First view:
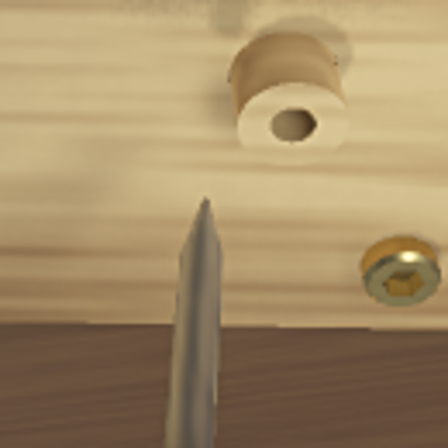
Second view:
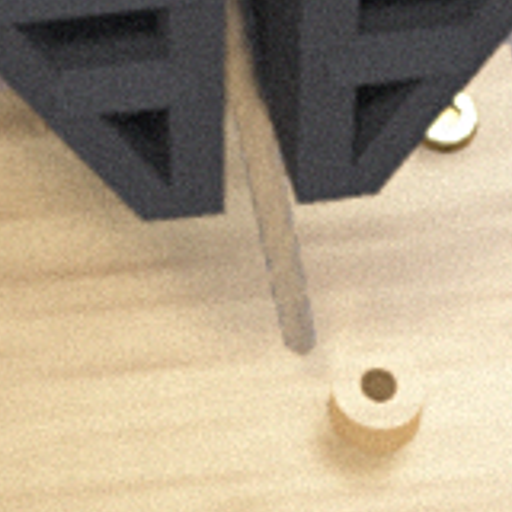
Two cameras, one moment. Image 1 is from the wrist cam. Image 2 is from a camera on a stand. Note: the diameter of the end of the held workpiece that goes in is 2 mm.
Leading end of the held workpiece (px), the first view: [206, 199]
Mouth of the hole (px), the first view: [293, 125]
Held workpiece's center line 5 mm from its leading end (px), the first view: [199, 296]
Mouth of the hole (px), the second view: [378, 385]
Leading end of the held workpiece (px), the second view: [303, 354]
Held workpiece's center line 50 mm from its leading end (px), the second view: [231, 11]
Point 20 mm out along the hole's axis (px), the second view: [402, 230]
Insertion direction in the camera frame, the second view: [0.05, 0.64, 0.77]
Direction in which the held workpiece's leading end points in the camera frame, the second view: [0.18, 0.53, 0.83]
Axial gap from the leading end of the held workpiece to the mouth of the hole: 4.9 mm
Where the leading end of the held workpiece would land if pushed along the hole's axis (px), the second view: [299, 390]
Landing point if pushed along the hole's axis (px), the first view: [197, 121]
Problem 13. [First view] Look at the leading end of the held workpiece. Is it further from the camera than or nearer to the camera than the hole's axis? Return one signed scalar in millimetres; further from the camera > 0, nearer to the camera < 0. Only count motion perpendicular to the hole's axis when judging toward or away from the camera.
-1.0
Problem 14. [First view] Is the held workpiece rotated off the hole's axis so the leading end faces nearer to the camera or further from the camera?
Nearer
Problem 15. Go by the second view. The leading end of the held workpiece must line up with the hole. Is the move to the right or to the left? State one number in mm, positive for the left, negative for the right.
-4.7
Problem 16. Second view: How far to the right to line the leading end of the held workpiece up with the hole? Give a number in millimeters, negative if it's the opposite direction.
+4.7
